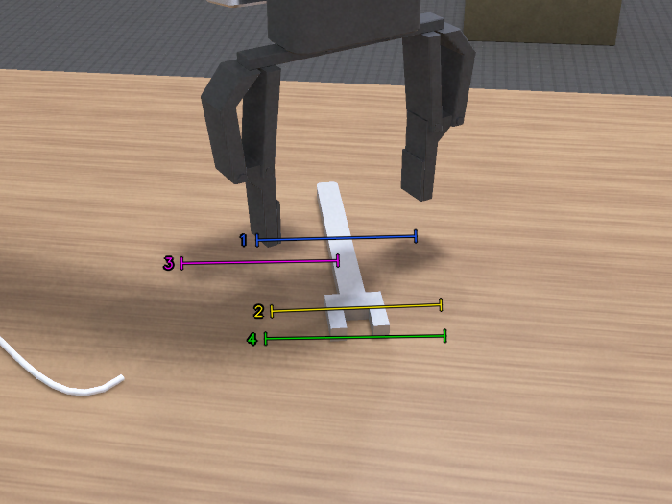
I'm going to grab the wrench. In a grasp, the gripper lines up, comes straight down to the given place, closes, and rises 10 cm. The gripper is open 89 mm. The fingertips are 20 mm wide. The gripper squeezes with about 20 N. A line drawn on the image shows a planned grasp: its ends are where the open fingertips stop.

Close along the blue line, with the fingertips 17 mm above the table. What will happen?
The fingers miss it, and close on air.
